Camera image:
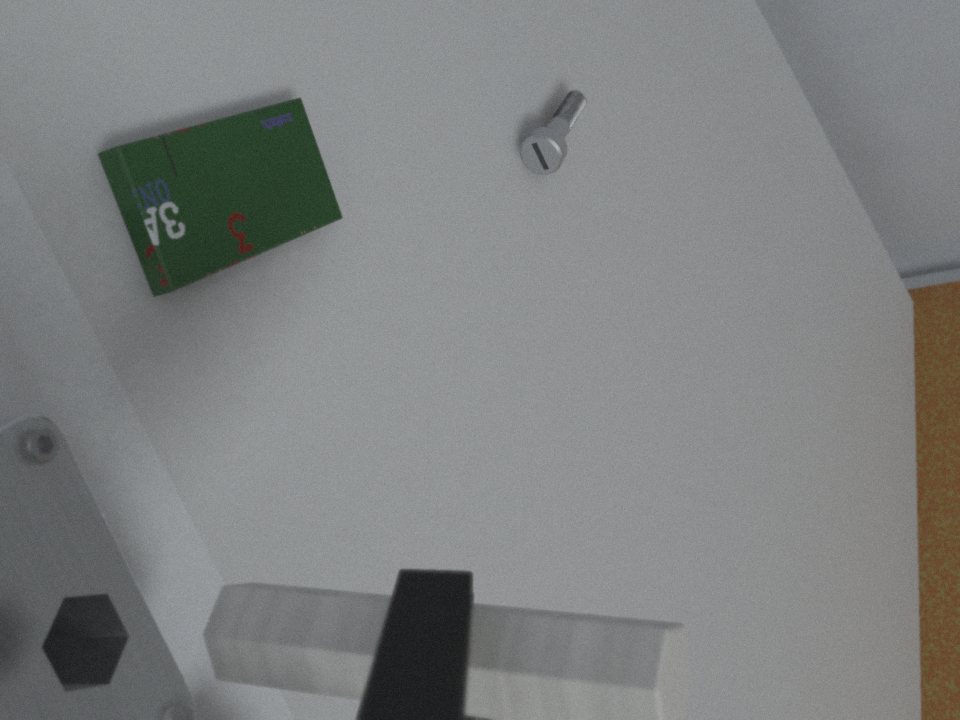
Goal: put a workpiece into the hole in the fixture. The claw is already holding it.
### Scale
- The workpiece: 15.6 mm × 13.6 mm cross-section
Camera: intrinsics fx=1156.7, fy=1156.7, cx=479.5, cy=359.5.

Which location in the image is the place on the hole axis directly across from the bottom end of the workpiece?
[220, 637]
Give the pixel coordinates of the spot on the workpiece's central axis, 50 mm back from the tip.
[545, 666]
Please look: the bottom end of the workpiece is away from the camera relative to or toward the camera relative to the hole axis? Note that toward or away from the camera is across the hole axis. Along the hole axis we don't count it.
Away
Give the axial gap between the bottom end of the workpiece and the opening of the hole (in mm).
30 mm
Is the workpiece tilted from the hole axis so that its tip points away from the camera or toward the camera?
Toward
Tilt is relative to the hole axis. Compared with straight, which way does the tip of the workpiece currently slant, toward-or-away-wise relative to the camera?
Toward the camera
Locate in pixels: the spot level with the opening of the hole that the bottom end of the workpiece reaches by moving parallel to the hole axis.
[101, 634]
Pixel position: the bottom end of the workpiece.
[233, 629]
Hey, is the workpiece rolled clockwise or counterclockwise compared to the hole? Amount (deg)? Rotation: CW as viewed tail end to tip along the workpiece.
Clockwise, 0.4 degrees
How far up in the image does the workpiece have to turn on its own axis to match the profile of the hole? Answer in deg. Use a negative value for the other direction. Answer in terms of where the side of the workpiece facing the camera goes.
-0.4
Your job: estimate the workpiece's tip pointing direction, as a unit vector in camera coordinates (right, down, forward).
[-0.91, 0.00, 0.42]
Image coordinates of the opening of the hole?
[86, 641]
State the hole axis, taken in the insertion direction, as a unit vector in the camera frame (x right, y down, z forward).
[-0.83, 0.15, 0.54]
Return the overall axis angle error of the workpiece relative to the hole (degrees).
11.7 degrees
